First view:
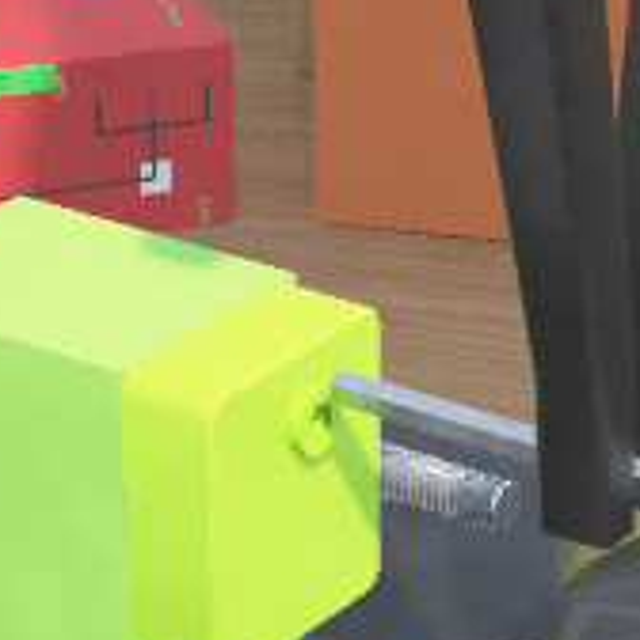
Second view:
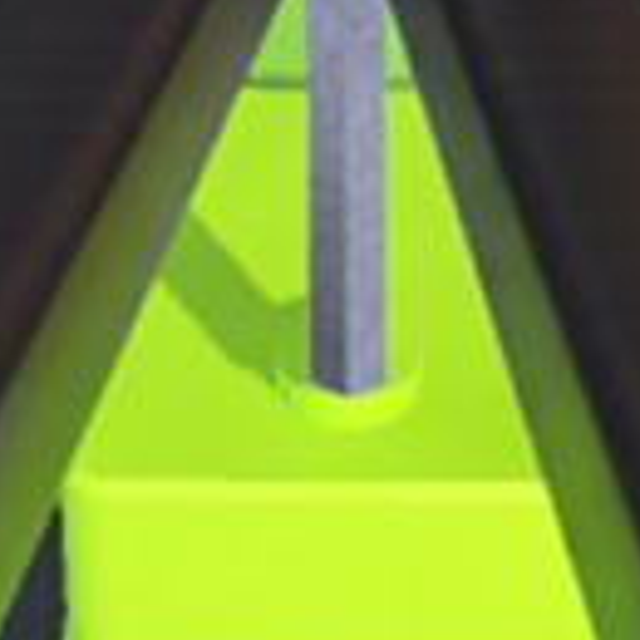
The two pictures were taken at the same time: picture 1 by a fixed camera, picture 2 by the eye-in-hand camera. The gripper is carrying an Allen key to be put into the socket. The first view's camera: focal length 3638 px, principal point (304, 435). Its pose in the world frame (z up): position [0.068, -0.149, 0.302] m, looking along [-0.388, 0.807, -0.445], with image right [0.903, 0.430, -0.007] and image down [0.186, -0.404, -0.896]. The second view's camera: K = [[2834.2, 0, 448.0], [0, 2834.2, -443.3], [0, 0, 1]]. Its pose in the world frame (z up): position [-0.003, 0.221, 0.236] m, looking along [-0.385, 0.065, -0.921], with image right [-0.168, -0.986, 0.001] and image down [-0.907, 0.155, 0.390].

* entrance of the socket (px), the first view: (320, 421)
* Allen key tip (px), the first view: (337, 386)
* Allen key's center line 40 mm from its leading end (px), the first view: (593, 463)
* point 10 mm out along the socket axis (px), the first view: (381, 440)
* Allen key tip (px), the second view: (348, 374)
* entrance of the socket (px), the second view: (348, 348)
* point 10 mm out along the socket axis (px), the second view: (348, 221)
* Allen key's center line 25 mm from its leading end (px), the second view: (347, 32)
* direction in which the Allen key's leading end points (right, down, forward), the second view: [-0.01, 0.92, 0.39]
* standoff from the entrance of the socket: 3.0 mm
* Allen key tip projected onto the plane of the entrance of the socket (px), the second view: (348, 412)
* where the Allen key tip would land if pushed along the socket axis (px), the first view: (319, 380)
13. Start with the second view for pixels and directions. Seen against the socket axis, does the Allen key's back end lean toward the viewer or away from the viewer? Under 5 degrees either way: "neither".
neither
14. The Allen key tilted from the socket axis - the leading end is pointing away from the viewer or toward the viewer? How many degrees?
0 degrees
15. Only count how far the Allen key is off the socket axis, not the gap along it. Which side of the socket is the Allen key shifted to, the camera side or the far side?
The camera side, 6.2 mm.
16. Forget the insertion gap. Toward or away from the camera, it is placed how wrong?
Too much toward the camera
